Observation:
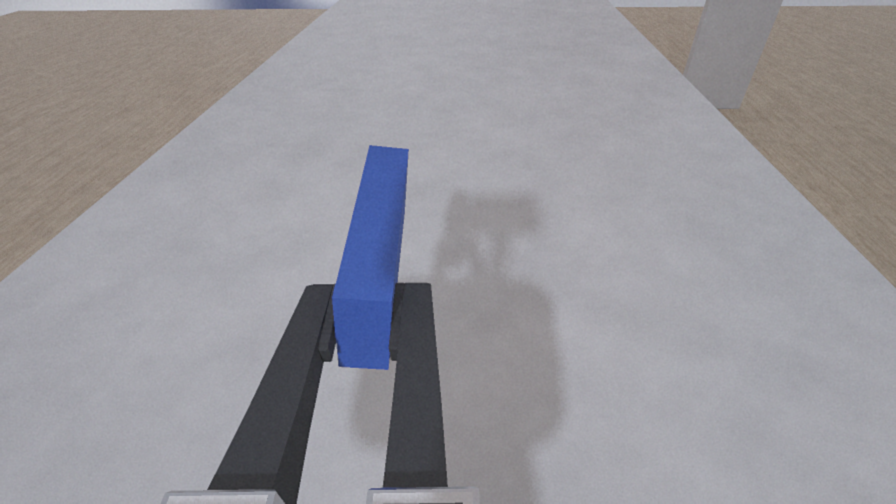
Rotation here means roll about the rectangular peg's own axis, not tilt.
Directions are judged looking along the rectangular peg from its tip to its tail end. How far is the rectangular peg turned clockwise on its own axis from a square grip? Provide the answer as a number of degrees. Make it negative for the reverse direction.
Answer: -8

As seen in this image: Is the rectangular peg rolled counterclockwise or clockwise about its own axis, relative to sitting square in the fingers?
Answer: clockwise

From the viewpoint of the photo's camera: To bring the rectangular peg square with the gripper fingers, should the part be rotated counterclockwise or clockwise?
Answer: counterclockwise

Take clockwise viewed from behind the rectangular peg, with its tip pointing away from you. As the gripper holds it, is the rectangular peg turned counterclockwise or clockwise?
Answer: clockwise
